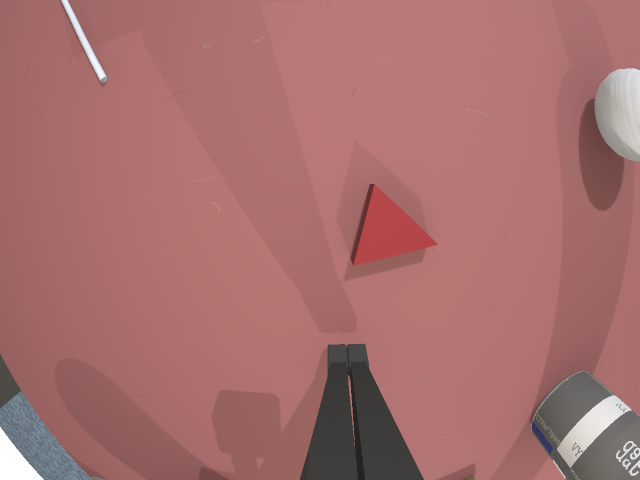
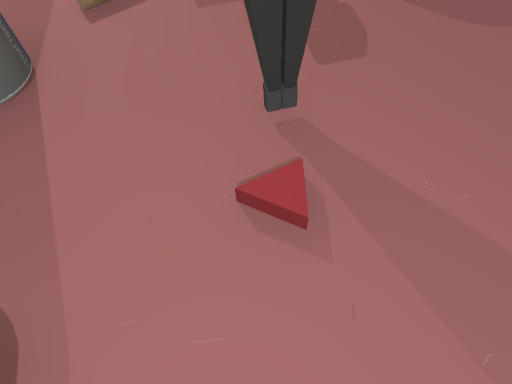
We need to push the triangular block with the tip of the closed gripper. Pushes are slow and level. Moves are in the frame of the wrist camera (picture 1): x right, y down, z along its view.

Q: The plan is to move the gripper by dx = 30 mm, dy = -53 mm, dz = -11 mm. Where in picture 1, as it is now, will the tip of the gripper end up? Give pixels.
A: (418, 239)

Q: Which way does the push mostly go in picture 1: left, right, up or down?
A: up

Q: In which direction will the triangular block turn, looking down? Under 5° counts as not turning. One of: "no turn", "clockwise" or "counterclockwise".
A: counterclockwise
